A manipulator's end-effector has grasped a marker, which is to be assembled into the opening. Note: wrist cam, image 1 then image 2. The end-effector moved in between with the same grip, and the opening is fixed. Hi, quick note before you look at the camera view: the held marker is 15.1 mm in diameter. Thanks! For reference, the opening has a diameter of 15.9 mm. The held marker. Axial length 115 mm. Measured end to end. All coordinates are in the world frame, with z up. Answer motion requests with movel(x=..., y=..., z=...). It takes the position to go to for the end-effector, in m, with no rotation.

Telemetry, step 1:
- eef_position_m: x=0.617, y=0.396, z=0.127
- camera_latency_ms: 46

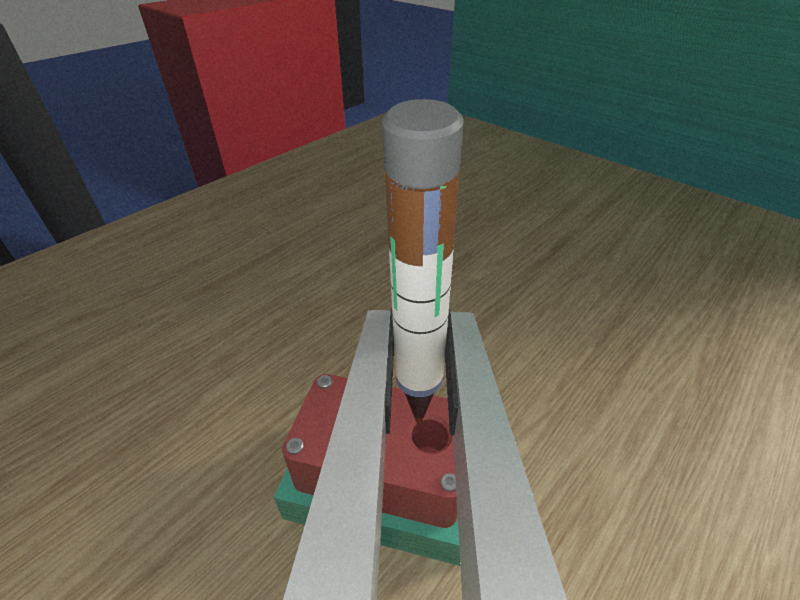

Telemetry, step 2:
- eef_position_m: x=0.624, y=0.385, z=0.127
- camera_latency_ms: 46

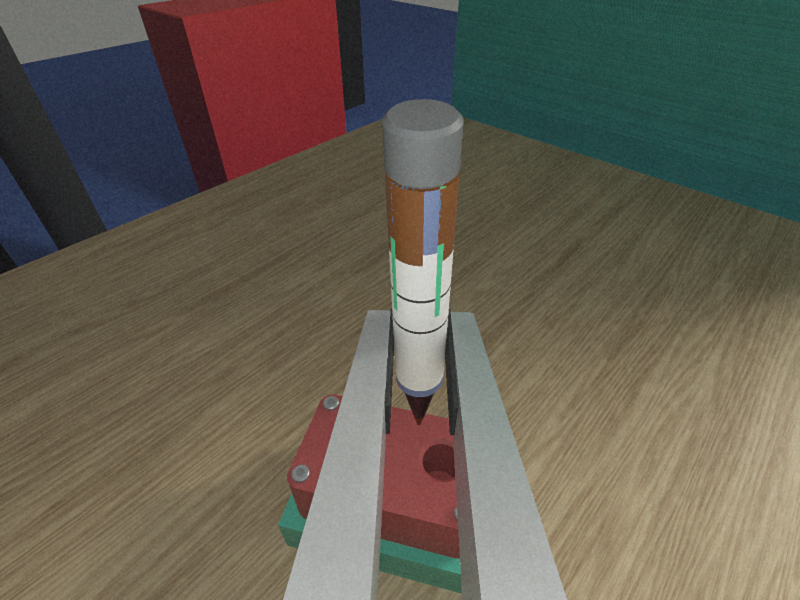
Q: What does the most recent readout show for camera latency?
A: 46 ms

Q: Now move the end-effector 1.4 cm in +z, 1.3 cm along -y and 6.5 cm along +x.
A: movel(x=0.689, y=0.372, z=0.141)

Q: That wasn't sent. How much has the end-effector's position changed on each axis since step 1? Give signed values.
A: x=0.007, y=-0.011, z=0.000

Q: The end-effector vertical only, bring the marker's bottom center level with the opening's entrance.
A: movel(x=0.624, y=0.385, z=0.101)
